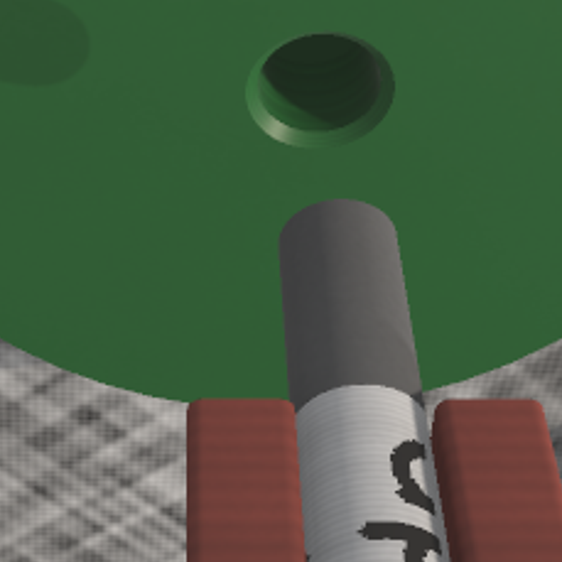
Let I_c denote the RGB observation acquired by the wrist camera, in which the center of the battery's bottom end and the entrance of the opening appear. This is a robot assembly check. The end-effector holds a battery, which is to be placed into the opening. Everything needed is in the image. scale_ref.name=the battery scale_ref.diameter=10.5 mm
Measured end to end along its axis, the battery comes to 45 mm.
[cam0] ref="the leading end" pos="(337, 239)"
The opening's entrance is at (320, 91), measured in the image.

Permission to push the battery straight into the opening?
Yes. It's lined up and straight, so guide it straight in.
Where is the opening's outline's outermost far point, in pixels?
(325, 138)
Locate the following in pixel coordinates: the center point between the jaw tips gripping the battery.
(360, 440)
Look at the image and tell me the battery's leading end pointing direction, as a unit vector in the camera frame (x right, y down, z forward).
[0.00, -0.62, 0.79]
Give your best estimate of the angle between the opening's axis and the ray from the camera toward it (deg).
38.3°
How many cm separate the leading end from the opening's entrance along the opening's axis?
2.10 cm
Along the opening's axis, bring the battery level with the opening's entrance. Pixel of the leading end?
(320, 93)
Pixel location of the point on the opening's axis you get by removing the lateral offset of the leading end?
(337, 237)
